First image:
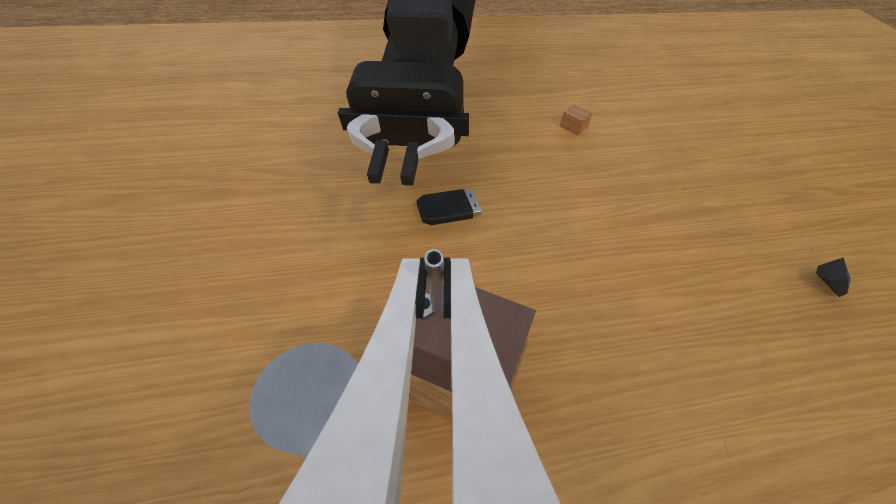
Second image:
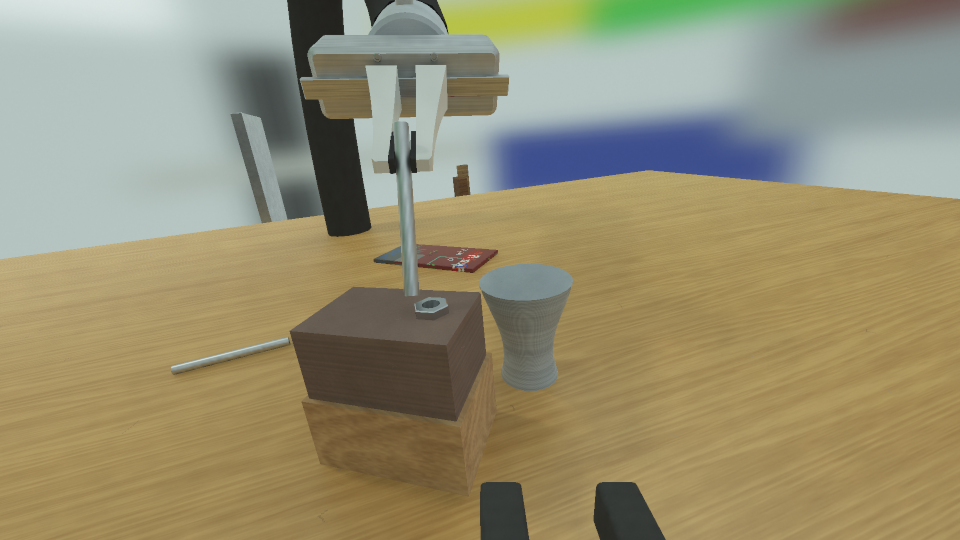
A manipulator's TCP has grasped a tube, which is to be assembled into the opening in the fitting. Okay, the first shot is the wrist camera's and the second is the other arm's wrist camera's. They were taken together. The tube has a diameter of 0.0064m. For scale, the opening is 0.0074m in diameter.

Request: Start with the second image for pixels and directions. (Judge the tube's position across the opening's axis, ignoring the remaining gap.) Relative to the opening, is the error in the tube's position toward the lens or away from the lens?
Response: Away from the lens

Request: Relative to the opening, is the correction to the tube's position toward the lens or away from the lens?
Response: Toward the lens

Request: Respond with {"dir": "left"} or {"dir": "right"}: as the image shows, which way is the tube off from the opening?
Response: {"dir": "left"}

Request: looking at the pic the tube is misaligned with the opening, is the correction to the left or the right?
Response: to the right

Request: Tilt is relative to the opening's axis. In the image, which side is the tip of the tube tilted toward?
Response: Left

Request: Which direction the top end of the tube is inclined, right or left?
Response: It is inclined to the right.

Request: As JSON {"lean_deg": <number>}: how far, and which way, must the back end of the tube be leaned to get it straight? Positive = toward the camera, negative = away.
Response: {"lean_deg": 19}

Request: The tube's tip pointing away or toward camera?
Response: toward

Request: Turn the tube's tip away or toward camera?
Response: away
